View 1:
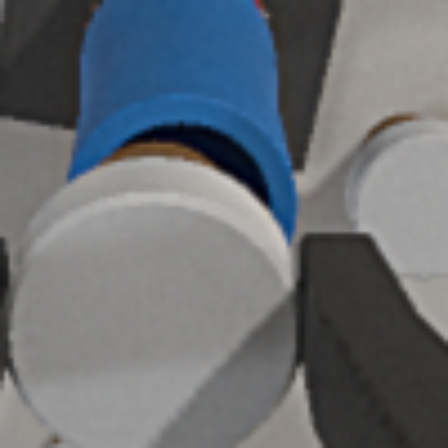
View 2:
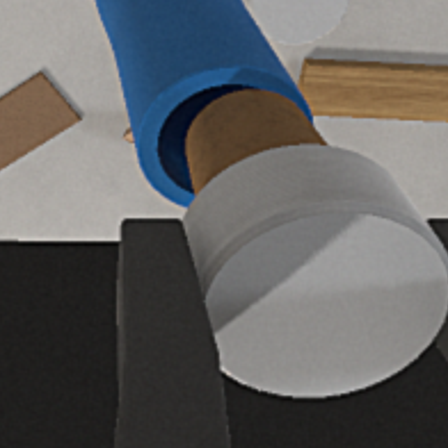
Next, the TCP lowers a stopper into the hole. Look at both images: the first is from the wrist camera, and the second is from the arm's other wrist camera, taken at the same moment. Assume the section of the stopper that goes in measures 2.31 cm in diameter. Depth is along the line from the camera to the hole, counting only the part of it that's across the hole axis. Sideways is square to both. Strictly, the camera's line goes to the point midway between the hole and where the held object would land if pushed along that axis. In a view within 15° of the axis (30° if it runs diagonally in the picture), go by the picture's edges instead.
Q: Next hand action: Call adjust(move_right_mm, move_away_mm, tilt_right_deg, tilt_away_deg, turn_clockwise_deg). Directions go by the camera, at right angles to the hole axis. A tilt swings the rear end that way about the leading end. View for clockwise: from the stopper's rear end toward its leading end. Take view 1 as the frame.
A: adjust(3.3, -1.0, 0, 0, 0)

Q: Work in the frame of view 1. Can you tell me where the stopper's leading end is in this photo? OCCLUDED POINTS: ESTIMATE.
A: (155, 219)

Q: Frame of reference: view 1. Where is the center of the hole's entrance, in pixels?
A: (180, 209)

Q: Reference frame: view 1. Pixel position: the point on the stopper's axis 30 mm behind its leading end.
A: (153, 312)

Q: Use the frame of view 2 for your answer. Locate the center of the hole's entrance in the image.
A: (225, 143)

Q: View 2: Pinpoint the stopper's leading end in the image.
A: (247, 142)

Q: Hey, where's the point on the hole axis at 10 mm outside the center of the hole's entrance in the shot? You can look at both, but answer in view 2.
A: (240, 178)

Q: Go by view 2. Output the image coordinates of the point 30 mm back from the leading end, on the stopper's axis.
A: (305, 269)

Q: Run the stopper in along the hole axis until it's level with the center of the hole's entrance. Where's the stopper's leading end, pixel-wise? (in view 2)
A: (245, 138)

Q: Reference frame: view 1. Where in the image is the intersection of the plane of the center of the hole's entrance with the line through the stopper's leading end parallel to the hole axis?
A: (155, 216)

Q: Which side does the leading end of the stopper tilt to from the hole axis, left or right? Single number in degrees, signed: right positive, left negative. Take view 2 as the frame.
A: 0
